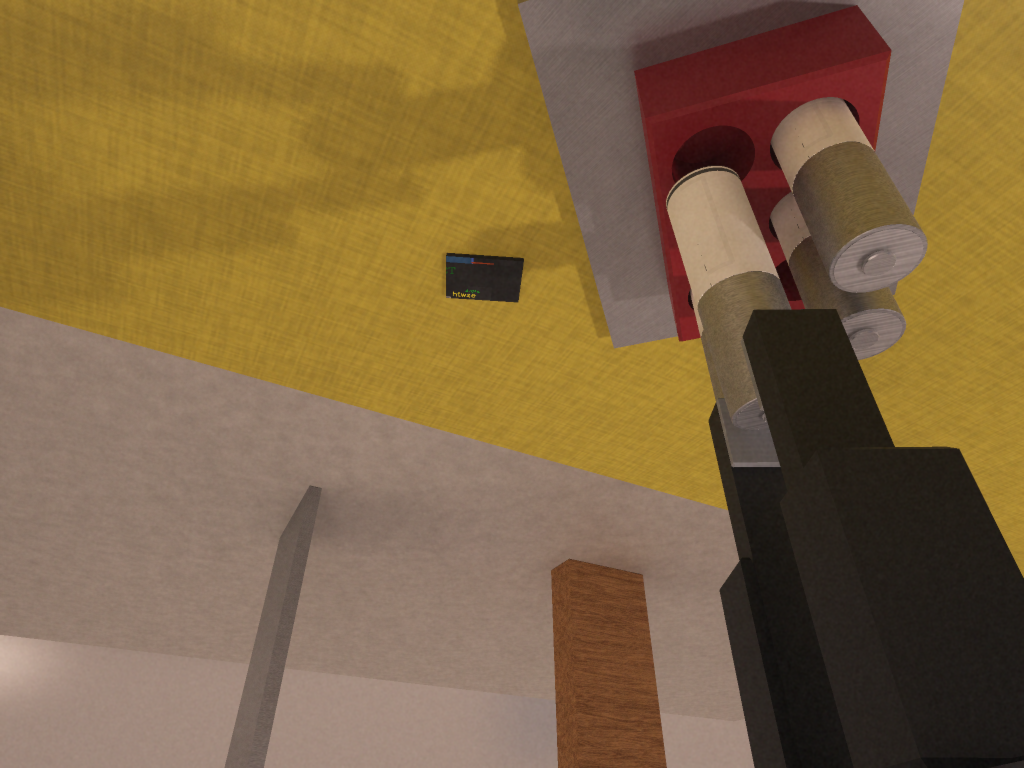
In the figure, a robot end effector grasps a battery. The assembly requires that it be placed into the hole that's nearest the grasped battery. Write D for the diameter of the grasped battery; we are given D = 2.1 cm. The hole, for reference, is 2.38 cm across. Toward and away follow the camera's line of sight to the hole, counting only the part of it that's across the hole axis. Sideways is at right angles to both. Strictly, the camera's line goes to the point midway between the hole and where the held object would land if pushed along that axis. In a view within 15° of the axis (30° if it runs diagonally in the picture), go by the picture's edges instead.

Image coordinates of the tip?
[702, 194]
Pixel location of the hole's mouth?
[712, 163]
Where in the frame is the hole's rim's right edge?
[754, 146]
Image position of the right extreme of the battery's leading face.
[739, 179]
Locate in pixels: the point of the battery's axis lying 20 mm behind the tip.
[721, 247]
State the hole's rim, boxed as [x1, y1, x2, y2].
[671, 125, 754, 197]
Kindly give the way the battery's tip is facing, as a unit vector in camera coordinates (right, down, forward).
[-0.10, -0.86, 0.49]
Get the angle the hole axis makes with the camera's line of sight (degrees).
37
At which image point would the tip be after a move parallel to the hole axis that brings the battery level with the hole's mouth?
[695, 169]
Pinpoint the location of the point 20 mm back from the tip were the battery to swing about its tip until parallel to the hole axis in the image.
[716, 240]
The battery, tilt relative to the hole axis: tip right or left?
Left
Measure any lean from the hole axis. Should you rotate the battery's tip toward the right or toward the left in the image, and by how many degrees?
Toward the right, 2°
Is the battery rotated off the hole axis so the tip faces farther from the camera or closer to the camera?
Closer
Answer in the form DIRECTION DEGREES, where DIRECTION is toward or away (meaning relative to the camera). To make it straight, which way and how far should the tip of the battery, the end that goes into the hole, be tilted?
away 10
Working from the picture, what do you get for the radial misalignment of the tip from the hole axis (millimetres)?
5
